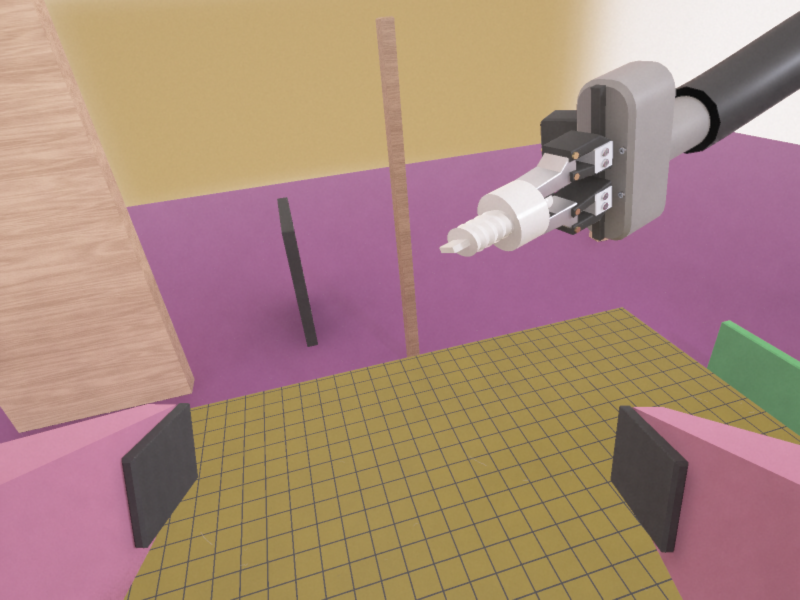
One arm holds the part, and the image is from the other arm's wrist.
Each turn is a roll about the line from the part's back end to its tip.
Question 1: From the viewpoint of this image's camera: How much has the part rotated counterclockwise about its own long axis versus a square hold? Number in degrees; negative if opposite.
22

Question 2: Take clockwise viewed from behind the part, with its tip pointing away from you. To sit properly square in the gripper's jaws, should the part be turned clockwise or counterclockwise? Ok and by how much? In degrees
22° counterclockwise
